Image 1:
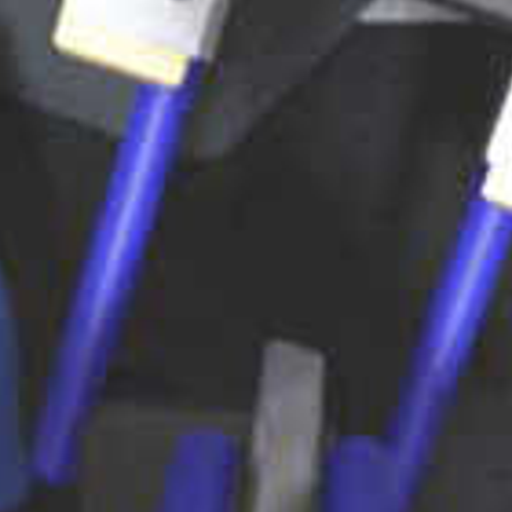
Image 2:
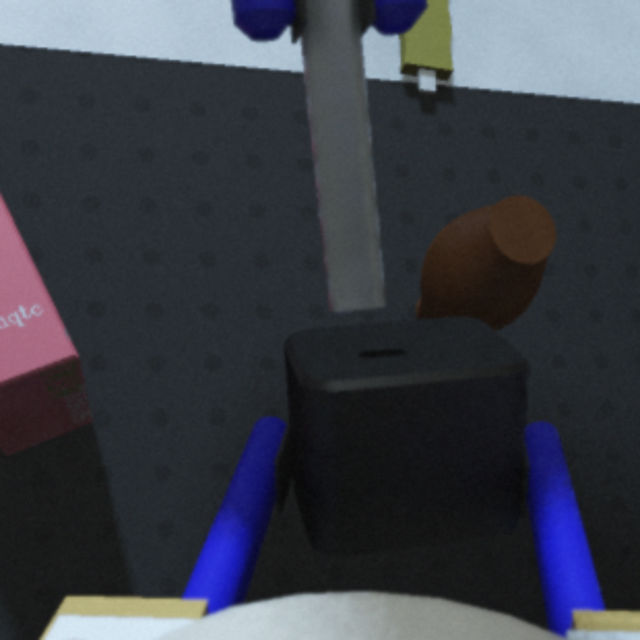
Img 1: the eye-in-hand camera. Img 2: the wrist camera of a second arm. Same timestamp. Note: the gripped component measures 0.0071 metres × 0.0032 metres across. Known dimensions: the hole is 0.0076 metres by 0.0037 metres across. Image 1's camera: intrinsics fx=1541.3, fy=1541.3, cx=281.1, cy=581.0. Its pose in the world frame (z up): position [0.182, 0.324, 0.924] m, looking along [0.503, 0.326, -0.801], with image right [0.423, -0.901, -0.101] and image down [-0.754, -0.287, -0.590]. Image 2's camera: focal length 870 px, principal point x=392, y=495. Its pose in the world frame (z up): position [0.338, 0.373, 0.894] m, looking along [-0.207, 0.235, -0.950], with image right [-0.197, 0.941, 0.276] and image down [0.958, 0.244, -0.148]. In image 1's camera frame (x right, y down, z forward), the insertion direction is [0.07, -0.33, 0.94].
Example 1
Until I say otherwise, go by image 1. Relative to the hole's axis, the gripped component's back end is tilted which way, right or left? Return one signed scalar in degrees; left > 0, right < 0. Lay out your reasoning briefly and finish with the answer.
Tip at x=294, y=357
30 mm back along its center line: x=282, y=473
If it were straight, that would be at x=275, y=416
The difference has a component of 6.6 px right
At about 9.92 px/mm, that's 6.6 / 9.92 = 0.7 mm
Its back end leans asin(0.7 / 30) = 1° that way, so its tip points left
So: -1
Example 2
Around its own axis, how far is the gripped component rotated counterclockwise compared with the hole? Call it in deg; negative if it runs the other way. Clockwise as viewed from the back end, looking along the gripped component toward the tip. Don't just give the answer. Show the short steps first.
Across its tip, its midline runs from x=266, y=347 to x=322, y=367
Matched to the hole, that would run from x=264, y=356 to x=324, y=359
So it's rolled about 18° clockwise
So: -18
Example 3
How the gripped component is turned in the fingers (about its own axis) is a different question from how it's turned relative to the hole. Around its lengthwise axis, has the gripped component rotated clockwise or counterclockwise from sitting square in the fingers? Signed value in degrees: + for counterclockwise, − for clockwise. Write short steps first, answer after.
Across its tip, its midline runs from x=266, y=347 to x=322, y=367
Square in the fingers, that would run from x=264, y=356 to x=324, y=359
So it's rolled about 18° clockwise
So: -18
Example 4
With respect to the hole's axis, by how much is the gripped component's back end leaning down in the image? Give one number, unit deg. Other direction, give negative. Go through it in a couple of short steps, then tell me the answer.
Tip at x=294, y=357
30 mm back along its center line: x=282, y=473
If it were straight, that would be at x=275, y=416
The difference has a component of 58.8 px down in the image
At about 9.68 px/mm, that's 58.8 / 9.68 = 6.1 mm
Its back end leans asin(6.1 / 30) = 12° that way, so its tip points up in the image
So: 12
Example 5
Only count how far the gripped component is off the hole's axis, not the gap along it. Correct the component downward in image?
Yes
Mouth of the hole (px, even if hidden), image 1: x=236, y=491
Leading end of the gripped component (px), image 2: x=358, y=311
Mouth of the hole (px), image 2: x=382, y=353
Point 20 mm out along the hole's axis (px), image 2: x=379, y=218
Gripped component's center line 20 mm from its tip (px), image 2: x=341, y=139
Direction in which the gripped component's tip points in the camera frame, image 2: [0.09, 0.95, 0.28]
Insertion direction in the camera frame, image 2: [0.01, 0.89, 0.46]
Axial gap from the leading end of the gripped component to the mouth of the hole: 12.6 mm
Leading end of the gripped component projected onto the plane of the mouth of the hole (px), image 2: x=361, y=406
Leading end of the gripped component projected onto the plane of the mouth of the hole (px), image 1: x=300, y=338
